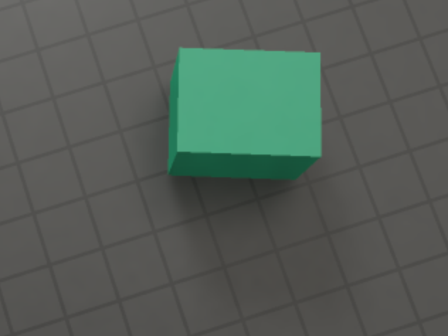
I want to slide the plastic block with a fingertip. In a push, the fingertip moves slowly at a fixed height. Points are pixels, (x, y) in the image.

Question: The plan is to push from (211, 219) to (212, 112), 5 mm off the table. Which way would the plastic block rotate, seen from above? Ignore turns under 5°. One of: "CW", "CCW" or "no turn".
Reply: CW
